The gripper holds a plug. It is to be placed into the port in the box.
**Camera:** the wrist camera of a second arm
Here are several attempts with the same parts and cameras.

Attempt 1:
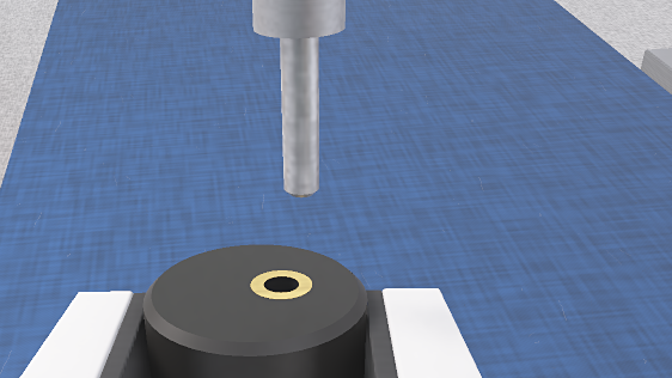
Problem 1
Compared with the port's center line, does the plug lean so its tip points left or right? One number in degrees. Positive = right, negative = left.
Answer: 1

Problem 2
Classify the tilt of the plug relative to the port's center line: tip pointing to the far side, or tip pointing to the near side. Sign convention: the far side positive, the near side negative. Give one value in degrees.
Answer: 1

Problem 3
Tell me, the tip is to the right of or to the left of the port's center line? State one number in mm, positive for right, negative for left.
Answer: 2.5
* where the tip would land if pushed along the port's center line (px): x=301, y=277
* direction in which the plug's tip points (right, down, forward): [0.03, 0.84, 0.54]

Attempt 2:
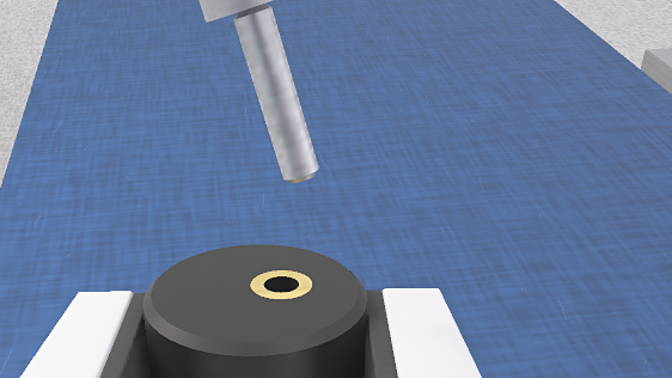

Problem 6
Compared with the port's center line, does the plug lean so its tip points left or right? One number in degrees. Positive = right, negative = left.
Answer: 17

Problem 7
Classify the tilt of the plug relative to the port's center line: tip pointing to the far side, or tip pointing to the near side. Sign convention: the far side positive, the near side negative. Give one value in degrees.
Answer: -8

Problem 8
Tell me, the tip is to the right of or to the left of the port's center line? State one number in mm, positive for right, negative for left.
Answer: 2.5
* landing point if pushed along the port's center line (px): x=303, y=292
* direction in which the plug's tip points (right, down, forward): [0.30, 0.88, 0.37]

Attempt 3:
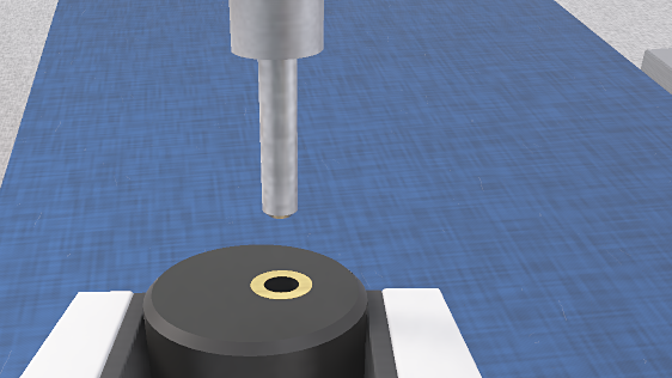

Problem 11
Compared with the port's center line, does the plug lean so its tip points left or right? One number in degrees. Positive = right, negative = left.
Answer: 0

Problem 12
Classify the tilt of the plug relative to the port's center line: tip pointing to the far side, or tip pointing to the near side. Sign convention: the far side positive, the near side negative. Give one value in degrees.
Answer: 0

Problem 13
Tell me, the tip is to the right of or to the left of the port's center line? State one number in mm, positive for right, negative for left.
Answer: 0.0
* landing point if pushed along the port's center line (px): x=281, y=284
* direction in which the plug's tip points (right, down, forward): [0.02, 0.85, 0.52]

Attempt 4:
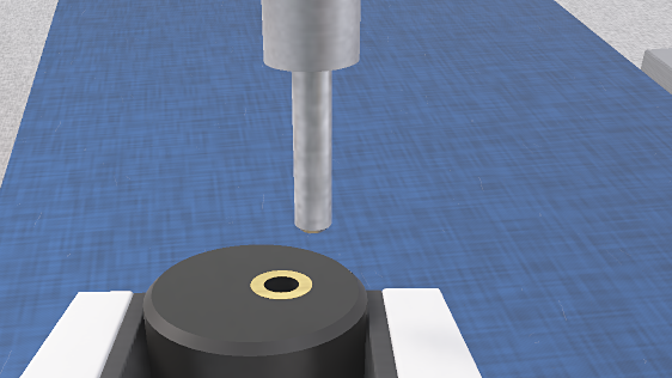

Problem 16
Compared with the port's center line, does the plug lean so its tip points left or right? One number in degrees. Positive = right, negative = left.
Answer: 1

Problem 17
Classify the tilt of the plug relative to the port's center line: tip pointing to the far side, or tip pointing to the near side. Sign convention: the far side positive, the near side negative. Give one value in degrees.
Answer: 1

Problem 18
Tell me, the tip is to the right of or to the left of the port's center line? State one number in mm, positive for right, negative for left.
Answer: 3.7
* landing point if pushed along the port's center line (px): x=313, y=298
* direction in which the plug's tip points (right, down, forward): [0.03, 0.85, 0.53]

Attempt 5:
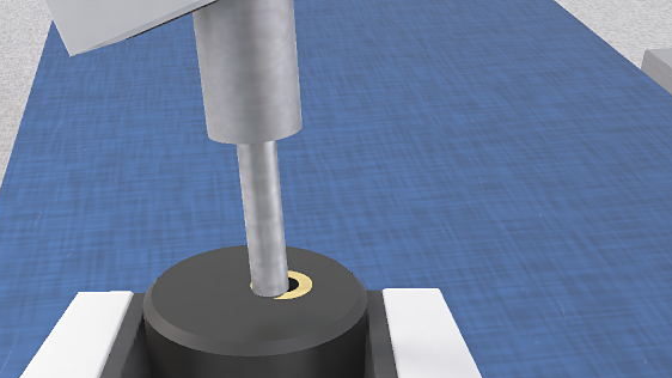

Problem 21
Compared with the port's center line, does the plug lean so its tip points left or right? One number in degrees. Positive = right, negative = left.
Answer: 4

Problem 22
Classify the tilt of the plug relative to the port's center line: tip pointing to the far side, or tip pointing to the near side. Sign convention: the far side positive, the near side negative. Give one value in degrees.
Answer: -2

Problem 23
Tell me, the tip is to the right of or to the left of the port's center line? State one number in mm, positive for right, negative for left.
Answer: -1.2
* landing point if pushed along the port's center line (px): x=271, y=315
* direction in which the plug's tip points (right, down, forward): [0.09, 0.87, 0.49]

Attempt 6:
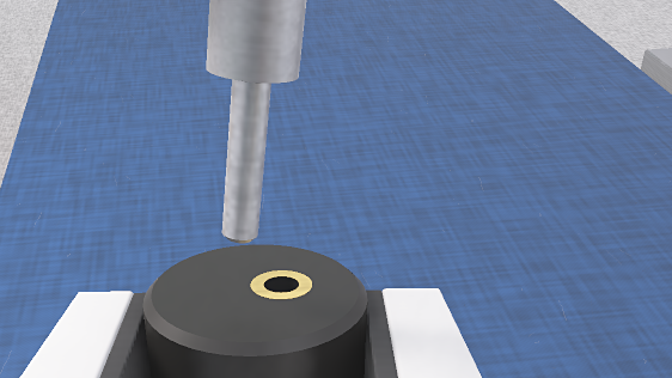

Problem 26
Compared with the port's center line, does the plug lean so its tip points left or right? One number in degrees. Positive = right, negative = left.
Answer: -7

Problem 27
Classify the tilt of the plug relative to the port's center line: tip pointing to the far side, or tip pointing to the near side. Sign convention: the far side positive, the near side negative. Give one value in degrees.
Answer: -3

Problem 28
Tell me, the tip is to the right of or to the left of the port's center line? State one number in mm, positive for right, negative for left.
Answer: -4.6
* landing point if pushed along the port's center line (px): x=242, y=296
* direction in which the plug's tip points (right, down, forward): [-0.09, 0.87, 0.48]

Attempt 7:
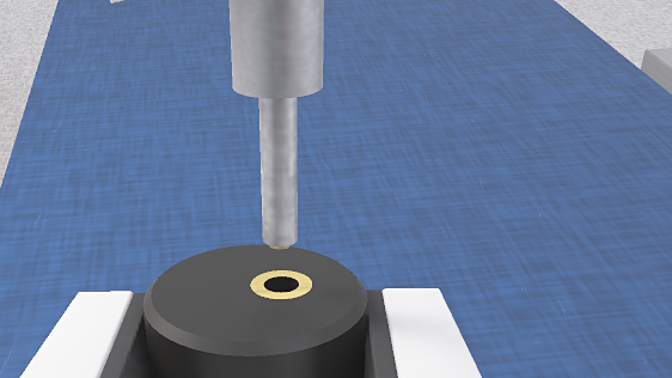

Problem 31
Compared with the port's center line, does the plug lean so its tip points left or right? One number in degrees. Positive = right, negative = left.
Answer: 0

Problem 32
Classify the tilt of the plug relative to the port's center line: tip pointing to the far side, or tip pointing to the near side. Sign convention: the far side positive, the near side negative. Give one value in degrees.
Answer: 0

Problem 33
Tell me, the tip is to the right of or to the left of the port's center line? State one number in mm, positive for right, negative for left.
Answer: 0.0
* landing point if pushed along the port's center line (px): x=281, y=284
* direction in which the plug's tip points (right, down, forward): [0.02, 0.85, 0.52]

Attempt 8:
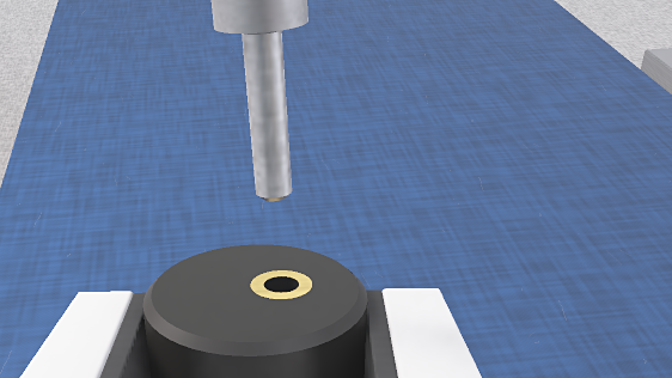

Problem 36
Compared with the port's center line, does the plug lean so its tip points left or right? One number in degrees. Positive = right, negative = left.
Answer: 3

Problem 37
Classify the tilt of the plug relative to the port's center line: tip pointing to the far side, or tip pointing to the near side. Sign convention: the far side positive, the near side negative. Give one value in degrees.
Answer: -2

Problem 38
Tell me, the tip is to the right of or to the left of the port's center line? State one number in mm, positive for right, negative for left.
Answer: -0.6
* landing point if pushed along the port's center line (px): x=276, y=290
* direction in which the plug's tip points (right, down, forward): [0.07, 0.86, 0.50]
